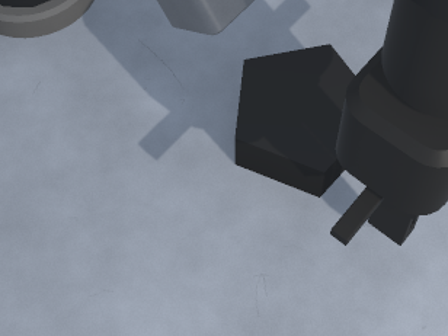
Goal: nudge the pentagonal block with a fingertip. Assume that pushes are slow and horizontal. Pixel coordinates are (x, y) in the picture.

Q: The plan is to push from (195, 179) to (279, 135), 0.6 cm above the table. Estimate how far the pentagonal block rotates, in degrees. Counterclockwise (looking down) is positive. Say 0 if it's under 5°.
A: 0
